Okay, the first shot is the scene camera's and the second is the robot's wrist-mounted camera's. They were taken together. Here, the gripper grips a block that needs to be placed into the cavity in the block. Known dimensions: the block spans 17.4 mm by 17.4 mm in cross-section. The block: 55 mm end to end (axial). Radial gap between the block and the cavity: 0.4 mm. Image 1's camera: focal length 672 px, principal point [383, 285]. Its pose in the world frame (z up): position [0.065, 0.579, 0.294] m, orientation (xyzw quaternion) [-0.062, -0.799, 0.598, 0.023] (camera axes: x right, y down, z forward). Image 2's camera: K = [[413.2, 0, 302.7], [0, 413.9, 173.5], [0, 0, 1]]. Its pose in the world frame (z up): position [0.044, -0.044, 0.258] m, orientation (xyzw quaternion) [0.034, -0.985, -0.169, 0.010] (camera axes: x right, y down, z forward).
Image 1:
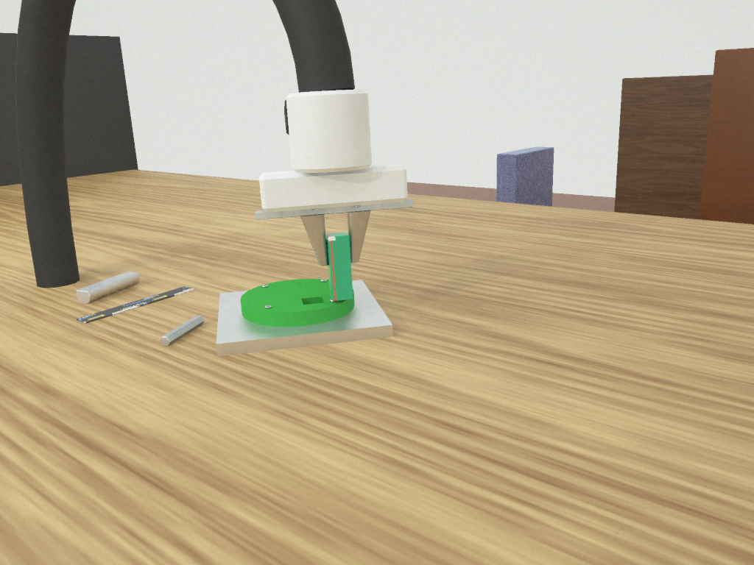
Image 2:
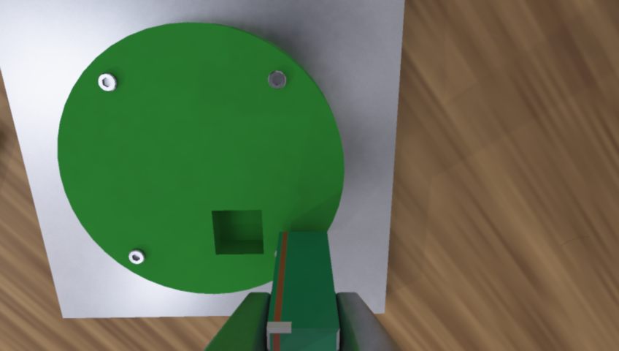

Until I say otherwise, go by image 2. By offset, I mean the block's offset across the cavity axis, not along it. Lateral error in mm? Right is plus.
24.7 mm
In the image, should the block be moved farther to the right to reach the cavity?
No
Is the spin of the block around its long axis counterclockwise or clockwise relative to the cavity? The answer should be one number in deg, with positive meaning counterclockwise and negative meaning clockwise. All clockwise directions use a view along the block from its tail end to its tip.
-0.7
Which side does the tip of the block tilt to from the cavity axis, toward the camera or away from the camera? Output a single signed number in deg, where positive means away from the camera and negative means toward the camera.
2.1
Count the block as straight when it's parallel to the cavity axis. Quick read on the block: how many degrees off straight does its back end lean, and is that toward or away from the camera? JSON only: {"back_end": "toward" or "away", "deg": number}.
{"back_end": "toward", "deg": 2.1}
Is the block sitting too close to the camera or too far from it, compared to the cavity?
Too far
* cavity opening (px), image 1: [312, 300]
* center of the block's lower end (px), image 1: [341, 297]
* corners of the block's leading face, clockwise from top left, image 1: [331, 296], [349, 294], [352, 299], [333, 301]
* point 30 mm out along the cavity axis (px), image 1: [310, 266]
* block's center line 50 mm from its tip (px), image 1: [337, 239]
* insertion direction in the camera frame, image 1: [0.04, 0.96, 0.28]
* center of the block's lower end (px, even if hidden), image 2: [303, 252]
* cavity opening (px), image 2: [238, 232]
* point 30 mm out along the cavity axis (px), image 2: [224, 279]
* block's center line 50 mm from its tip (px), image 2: [303, 347]
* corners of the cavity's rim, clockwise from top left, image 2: [211, 210], [261, 209], [263, 254], [215, 254]
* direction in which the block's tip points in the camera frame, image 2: [0.00, -0.30, 0.95]
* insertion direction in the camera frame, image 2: [-0.01, -0.33, 0.94]
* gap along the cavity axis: 2.3 mm
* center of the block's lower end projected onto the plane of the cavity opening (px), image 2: [303, 249]
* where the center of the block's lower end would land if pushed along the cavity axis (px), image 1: [341, 300]
